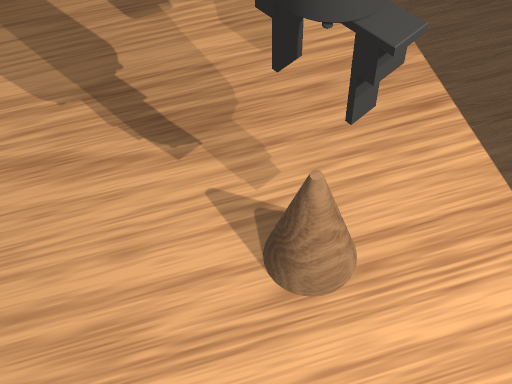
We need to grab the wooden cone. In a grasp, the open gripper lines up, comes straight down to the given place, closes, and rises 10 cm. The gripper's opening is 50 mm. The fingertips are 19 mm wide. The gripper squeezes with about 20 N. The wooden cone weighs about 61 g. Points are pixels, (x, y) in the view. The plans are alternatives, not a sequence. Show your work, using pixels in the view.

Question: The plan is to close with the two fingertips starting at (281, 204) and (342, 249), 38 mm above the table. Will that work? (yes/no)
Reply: Way in: clear.
The fingers overlap it by 49 mm from their tips.
Width at the pads: 37 mm
Once gripped, the pads press on it about 20° from head-on.
Weight: about 61 g
Center of mass: (311, 234), 2 mm horizontally from the middle of where it's gripped
The pads can hold that.
Answer: yes

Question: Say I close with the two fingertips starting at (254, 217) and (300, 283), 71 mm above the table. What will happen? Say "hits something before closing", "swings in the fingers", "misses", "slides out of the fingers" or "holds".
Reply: Way in: clear.
Between the pads: nothing. They close 21 mm to the side of it.
Answer: misses
